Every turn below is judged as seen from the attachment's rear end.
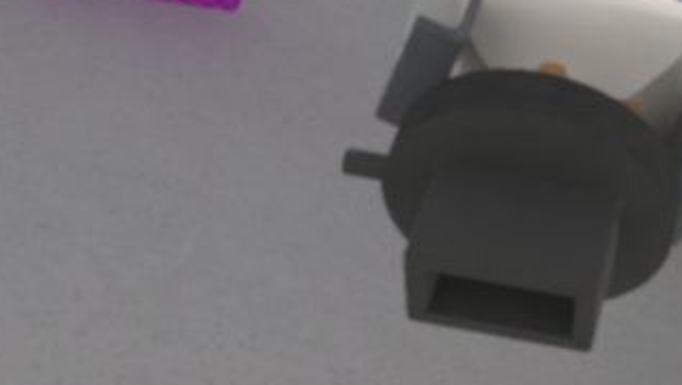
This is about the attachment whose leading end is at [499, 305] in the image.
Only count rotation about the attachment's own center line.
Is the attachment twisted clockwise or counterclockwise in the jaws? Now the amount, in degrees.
clockwise, 19.0 degrees

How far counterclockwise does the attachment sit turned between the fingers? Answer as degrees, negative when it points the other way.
-19.0
